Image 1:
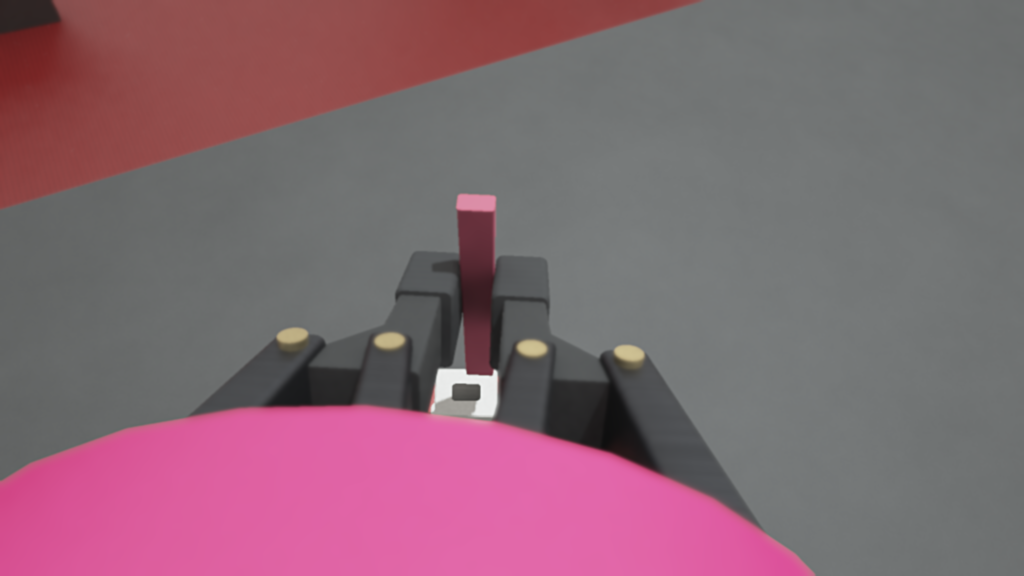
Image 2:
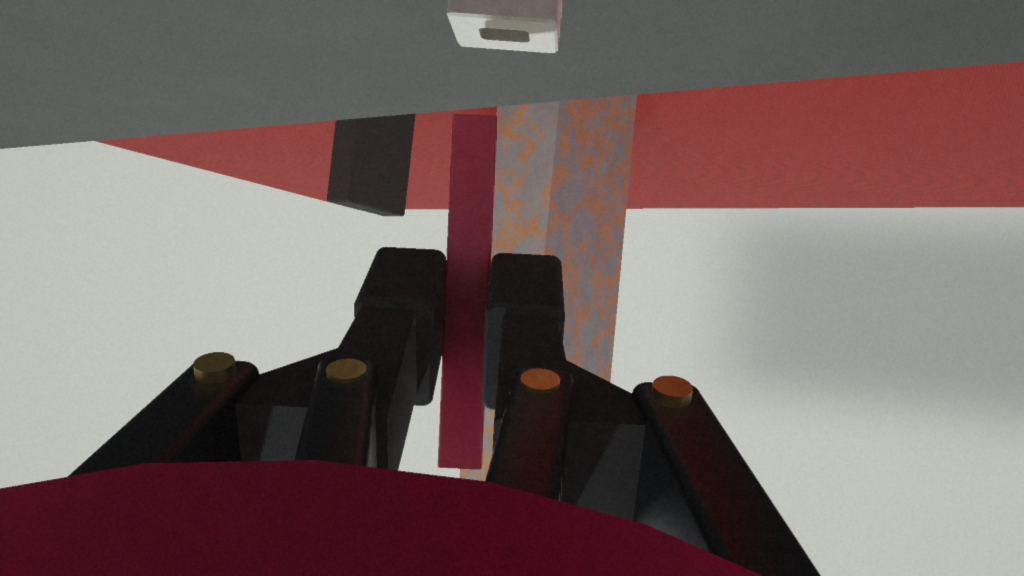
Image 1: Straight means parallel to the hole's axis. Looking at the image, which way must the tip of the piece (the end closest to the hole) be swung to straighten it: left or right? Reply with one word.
left
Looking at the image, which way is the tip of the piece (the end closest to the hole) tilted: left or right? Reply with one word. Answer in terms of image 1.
right
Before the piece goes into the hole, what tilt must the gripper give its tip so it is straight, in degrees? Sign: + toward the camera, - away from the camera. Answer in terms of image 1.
-6°
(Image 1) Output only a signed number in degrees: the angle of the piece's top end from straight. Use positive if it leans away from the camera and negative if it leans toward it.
6
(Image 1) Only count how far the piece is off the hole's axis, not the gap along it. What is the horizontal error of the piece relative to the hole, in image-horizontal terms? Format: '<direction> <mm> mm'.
right 3.3 mm
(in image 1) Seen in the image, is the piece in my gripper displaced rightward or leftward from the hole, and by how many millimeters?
Rightward, 3.3 mm
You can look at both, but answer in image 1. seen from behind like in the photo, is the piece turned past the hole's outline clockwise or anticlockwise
clockwise
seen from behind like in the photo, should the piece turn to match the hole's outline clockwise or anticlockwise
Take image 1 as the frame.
anticlockwise
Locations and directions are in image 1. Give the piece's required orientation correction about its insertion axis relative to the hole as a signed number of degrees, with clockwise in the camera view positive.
-4°
